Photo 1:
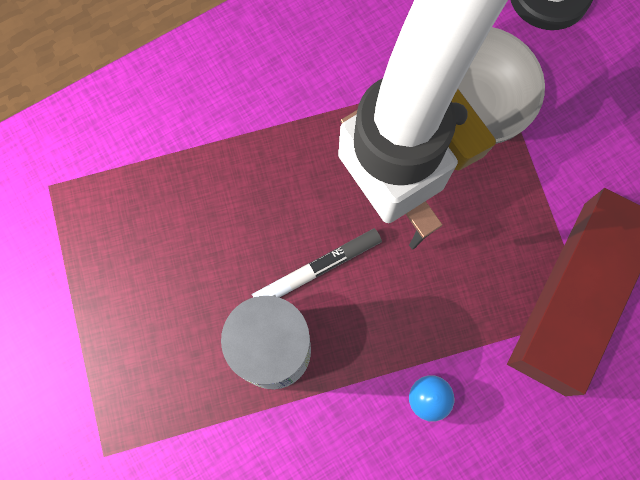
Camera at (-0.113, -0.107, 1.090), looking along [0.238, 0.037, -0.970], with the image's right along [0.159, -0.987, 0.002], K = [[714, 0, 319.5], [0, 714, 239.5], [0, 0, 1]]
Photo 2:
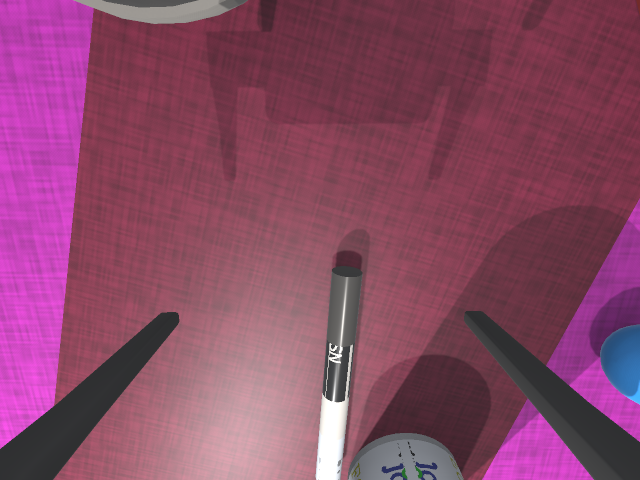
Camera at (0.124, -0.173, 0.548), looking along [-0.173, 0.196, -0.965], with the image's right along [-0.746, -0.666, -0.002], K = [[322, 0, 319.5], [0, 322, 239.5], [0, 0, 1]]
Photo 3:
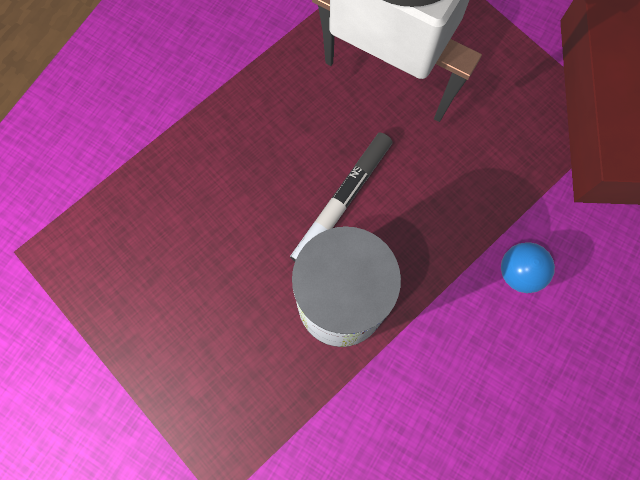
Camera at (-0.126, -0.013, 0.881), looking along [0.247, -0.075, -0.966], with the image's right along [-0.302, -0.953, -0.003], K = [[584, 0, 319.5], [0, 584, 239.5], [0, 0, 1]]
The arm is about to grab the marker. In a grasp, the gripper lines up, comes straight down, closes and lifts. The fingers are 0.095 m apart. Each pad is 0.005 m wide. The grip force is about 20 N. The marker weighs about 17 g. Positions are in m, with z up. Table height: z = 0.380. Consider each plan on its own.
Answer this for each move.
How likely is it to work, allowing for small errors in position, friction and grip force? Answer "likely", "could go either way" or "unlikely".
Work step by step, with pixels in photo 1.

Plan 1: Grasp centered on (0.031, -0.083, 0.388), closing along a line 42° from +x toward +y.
Open fingertips: (293, 228) and (344, 306)
Their height above the table: 0.008 m
Way in: clear.
The fingers overlap it by 0.008 m from their tips.
Width at the pads: 0.015 m
Once gripped, the pads press on it about 5° from head-on.
Weight: about 17 g
Center of mass: (317, 267), 0.001 m horizontally from the middle of where it's gripped
The pads can hold that.
Answer: likely

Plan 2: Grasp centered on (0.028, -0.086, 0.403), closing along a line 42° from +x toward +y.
Open fingertips: (295, 228) and (347, 308)
Their height above the table: 0.023 m
Way in: clear.
Between the pads: nothing. They close 0.007 m short of it.
Answer: unlikely

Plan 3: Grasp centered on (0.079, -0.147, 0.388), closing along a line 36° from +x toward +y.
Open fingertips: (365, 191) and (410, 272)
Their height above the table: 0.008 m
Way in: clear.
Between the pads: nothing. They close 0.008 m to the side of it.
Answer: unlikely
